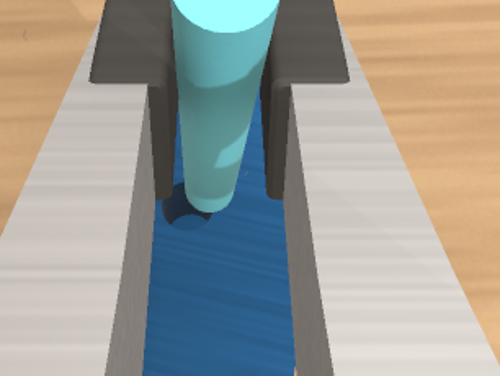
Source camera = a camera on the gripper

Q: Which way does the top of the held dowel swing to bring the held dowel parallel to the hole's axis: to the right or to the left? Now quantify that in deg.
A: 1 degree left

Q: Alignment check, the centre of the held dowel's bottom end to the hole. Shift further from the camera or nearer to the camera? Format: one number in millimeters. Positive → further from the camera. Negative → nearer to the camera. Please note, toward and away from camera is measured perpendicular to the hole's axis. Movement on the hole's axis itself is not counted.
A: -1

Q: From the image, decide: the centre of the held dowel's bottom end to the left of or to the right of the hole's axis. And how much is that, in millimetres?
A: 4 mm right

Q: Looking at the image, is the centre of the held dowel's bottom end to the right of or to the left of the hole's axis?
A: Right

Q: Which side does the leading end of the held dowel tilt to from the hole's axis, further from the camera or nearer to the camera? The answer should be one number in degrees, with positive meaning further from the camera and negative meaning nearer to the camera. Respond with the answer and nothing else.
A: +11
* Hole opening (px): [187, 205]
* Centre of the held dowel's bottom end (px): [209, 187]
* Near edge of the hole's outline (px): [188, 230]
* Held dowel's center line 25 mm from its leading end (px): [212, 154]
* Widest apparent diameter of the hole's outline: 52 px
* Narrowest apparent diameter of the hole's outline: 49 px
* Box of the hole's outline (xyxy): [161, 181, 213, 230]
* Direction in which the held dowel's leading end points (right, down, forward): [-0.03, 0.33, 0.94]
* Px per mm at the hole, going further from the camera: 5.5
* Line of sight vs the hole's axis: 21 degrees
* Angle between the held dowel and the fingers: 56 degrees
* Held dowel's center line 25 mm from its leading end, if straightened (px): [207, 121]
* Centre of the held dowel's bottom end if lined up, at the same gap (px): [186, 196]
